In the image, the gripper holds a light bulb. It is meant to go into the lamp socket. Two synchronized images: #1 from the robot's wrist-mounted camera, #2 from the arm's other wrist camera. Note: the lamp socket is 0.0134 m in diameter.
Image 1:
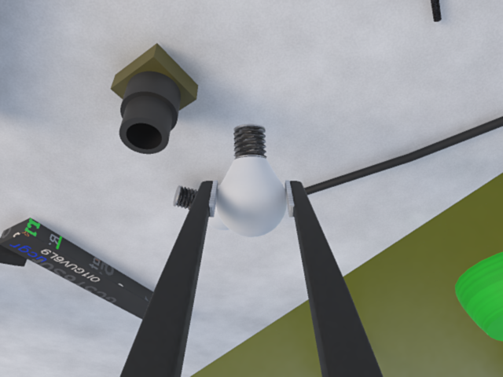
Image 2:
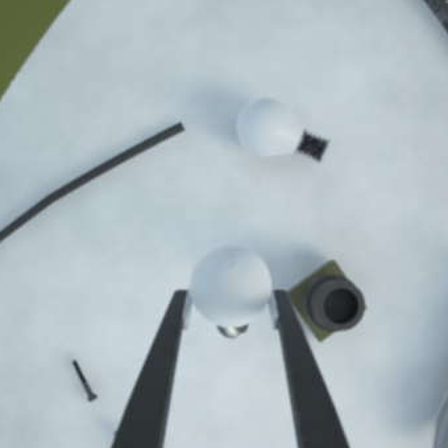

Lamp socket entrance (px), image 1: (144, 136)
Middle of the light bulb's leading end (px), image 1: (249, 128)
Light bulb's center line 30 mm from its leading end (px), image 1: (251, 210)
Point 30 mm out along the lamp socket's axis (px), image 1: (130, 196)
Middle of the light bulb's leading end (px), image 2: (232, 324)
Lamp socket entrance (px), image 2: (341, 306)
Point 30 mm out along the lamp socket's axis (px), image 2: (362, 313)
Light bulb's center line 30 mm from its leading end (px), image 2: (230, 280)
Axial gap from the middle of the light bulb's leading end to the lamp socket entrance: 3.1 mm
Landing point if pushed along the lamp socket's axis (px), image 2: (232, 323)
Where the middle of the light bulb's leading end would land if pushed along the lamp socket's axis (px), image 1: (249, 123)
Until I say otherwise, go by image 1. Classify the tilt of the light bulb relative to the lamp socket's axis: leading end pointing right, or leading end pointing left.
Left
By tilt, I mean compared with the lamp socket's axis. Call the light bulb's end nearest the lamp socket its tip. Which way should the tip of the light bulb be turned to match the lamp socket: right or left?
Right
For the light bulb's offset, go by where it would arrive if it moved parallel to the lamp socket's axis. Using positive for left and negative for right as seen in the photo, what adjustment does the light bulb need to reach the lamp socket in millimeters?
+38.2 mm
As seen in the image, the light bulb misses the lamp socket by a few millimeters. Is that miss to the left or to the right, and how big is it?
To the right, 38.2 mm
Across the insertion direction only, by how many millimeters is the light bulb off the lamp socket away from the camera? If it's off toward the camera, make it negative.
-13.3 mm
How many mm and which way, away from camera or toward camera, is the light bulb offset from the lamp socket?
13.3 mm toward the camera.
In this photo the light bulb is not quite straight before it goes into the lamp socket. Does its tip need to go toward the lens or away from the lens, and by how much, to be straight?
Away from the lens, 31.8°
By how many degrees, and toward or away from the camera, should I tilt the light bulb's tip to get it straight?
31.8 degrees, away from the camera.
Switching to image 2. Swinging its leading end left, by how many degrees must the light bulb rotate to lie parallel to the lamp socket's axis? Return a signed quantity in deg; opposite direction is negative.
1.0
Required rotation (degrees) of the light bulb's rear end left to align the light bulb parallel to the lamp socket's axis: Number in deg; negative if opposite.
-1.0
